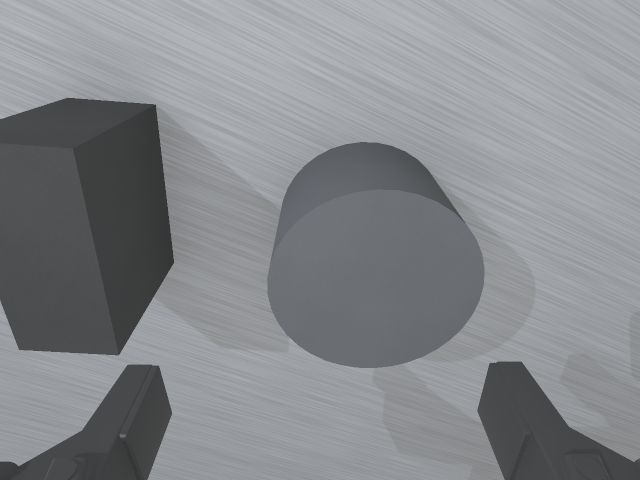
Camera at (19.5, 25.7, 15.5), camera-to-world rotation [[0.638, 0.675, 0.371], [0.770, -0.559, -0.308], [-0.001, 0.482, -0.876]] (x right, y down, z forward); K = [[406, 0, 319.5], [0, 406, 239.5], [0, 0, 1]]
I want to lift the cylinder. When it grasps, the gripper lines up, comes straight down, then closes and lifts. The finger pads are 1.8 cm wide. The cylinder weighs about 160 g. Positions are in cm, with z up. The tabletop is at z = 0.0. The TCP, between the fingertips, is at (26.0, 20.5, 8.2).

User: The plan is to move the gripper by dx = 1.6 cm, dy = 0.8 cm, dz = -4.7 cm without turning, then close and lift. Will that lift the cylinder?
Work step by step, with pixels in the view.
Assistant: Open fingertips: (257, 299) and (478, 297)
Their height above the table: 3.5 cm
Way in: clear.
The fingers overlap it by 1.4 cm from their tips.
Width at the pads: 6.7 cm
Once gripped, the pads press on it about 10° from head-on.
Weight: about 160 g
Center of mass: (367, 251), 1.4 cm horizontally from the middle of where it's gripped
The pads can hold that.
Answer: Yes

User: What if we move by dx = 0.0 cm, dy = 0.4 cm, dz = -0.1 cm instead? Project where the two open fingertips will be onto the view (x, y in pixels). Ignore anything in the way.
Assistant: (176, 379) and (493, 377)

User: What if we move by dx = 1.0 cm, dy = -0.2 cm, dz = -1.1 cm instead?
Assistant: (201, 382) and (479, 380)

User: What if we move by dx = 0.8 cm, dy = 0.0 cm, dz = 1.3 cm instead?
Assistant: (174, 453) and (519, 451)
